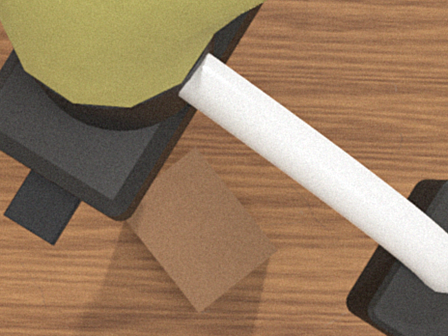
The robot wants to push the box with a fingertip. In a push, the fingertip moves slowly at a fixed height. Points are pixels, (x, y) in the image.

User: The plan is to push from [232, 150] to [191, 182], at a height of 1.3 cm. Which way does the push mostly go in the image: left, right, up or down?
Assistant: left

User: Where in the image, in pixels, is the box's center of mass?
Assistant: [197, 233]

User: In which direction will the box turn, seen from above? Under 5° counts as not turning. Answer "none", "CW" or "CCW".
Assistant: CCW
